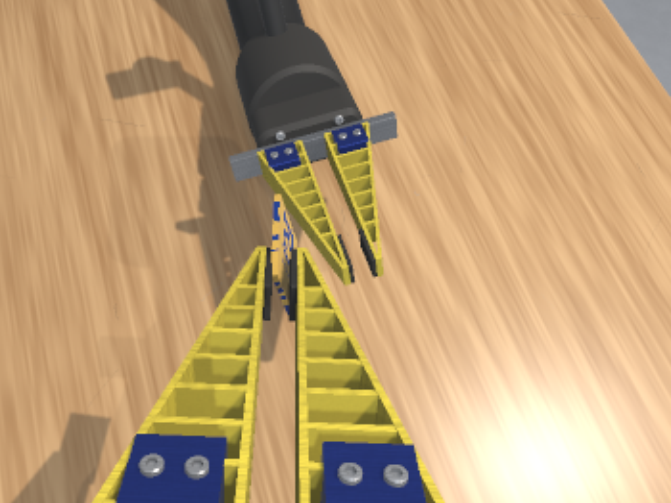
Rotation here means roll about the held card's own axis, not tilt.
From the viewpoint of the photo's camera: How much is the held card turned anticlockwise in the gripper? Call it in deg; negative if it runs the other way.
+15
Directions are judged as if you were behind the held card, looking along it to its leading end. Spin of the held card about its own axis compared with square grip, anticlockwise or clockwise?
anticlockwise
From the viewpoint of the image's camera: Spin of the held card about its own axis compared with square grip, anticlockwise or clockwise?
anticlockwise
